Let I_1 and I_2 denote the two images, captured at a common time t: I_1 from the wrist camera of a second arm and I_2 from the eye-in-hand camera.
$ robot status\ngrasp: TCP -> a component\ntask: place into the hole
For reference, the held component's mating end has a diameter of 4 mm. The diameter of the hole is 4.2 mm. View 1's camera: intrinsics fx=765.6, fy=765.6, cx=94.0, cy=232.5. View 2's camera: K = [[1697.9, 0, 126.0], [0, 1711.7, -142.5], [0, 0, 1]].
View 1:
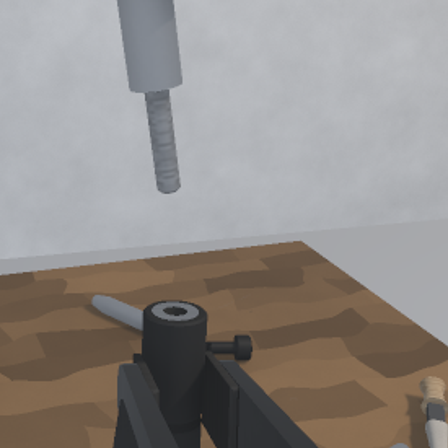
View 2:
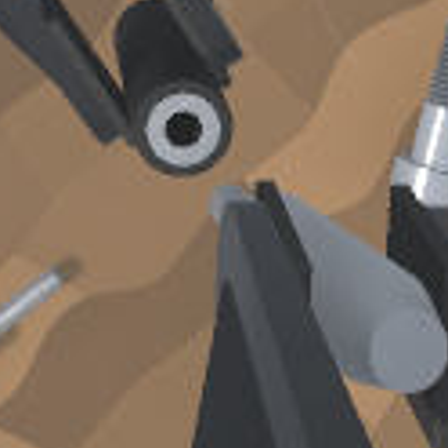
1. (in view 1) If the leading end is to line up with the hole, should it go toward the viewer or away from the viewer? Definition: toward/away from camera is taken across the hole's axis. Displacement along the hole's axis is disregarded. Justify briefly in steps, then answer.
View 1: leading end at [169, 190], hole at [175, 311]
View 2: leading end at [227, 203], hole at [183, 129]
Let g be the gap along the axis, d the offset away from view 1's camera, and s the offset to the right in view 1
s ≈ -1.9 mm
In view 1 it looks 20.2 mm out along the axis: 0.93 g + 0.38 d = 20.2
In view 2 it looks 8.1 mm out along the axis: 0.31 g + 0.95 d + 0.06 s = 8.1
Solving: g = 21.0 mm, d = 1.8 mm
Answer: toward

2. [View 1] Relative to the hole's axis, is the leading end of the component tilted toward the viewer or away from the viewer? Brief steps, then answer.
If it were straight, the component would be seen about 77° from end-on
It's seen about 71° from end-on
Its back end leans 77 - 71 = 6° toward the viewer, so its leading end points away from the viewer
Answer: away

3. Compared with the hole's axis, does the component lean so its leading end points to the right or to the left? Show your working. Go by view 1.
Leading end at [169, 190]
20 mm back along its center line: [154, 73]
If it were straight, that would be at [173, 70]
The difference has a component of 19.2 px to the left
At about 6.24 px/mm, that's 19.2 / 6.24 = 3.1 mm
Its back end leans asin(3.1 / 20) = 9° that way, so its leading end points to the right
Answer: right
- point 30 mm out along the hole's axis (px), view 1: [182, 140]
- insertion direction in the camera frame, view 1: [-0.01, 0.96, 0.29]
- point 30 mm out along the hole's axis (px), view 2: [212, 224]
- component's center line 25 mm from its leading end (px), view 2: [292, 255]
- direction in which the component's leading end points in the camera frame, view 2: [-0.16, 0.02, 0.99]
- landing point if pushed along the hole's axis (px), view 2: [205, 139]
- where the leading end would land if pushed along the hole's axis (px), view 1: [164, 306]

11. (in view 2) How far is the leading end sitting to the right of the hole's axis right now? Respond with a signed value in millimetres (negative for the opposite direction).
2.0

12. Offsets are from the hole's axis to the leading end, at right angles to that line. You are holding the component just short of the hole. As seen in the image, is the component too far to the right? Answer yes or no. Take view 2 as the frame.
Yes
